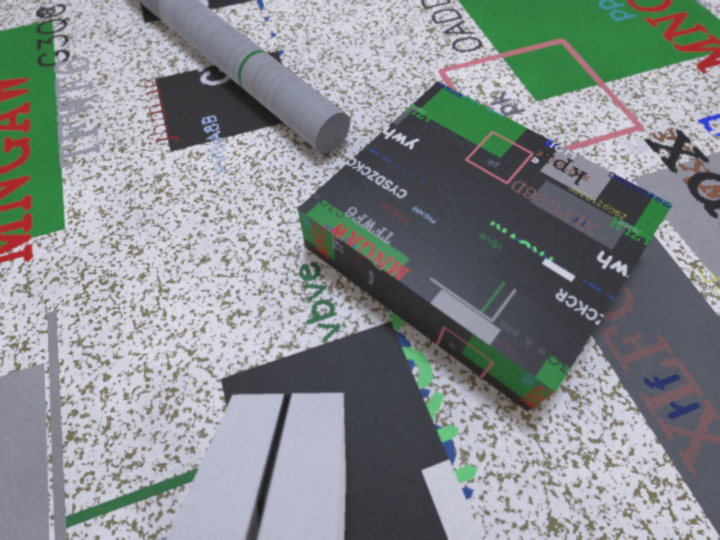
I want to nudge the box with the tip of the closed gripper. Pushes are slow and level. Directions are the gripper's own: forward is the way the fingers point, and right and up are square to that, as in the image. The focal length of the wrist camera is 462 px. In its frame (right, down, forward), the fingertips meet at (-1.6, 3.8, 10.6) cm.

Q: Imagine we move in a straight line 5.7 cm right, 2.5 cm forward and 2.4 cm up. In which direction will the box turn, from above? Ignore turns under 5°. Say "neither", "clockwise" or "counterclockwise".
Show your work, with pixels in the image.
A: The push goes from (290, 436) to (511, 296).
In the image, it goes mostly right.
The center of mass is at (477, 227). Projected to the push's height, it's at (480, 219).
The push's line passes below the center of mass.
Pushing right, below the center of mass, turns it counterclockwise.
Answer: counterclockwise

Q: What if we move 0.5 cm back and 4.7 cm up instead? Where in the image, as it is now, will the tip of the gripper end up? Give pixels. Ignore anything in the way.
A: (273, 243)
